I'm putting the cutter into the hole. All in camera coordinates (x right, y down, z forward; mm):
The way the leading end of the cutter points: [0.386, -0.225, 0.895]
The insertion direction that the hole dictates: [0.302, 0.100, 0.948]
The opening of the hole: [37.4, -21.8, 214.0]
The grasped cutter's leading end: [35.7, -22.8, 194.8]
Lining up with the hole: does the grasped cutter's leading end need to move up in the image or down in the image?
Up

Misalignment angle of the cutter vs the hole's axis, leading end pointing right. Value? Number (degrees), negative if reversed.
6.1

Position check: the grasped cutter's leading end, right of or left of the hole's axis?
Right

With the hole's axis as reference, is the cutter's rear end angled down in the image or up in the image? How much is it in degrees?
Down, 18.5°
